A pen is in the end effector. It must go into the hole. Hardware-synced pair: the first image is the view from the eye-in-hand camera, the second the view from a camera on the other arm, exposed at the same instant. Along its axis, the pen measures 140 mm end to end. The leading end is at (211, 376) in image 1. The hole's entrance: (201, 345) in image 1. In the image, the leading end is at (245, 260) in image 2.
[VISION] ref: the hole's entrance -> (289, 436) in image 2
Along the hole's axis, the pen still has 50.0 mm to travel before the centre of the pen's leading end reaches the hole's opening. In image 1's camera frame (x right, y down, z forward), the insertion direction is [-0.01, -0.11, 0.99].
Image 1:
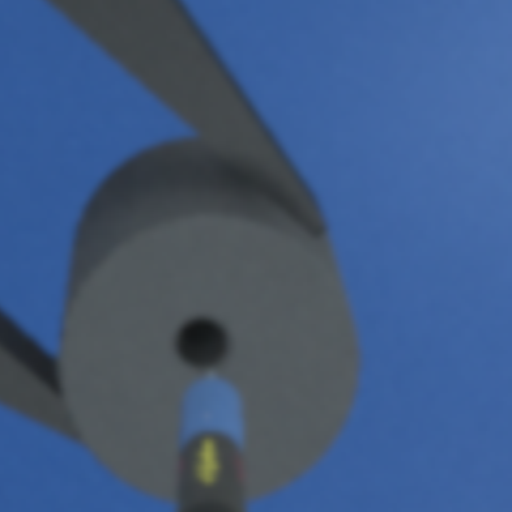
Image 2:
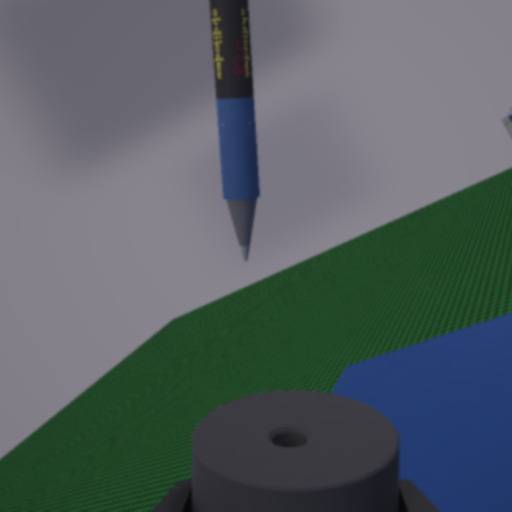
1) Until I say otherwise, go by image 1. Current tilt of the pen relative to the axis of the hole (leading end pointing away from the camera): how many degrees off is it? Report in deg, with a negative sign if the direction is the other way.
+6
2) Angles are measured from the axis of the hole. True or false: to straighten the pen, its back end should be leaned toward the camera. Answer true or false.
false
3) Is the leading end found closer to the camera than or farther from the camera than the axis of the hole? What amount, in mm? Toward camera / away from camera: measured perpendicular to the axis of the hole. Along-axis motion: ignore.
Closer, 14.8 mm
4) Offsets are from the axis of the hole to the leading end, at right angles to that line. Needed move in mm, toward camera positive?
-14.8 mm
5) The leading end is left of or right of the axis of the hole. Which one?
Right
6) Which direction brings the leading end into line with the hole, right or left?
Left
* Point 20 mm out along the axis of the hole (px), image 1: (204, 389)
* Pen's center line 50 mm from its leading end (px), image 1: (211, 488)
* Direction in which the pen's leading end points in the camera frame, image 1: [0.02, 0.00, 1.00]
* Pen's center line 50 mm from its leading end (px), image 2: (232, 56)
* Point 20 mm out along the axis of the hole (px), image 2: (289, 364)
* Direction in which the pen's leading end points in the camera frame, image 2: [0.05, 0.99, 0.15]
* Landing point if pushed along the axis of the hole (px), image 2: (245, 455)
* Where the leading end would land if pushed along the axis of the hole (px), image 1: (203, 268)
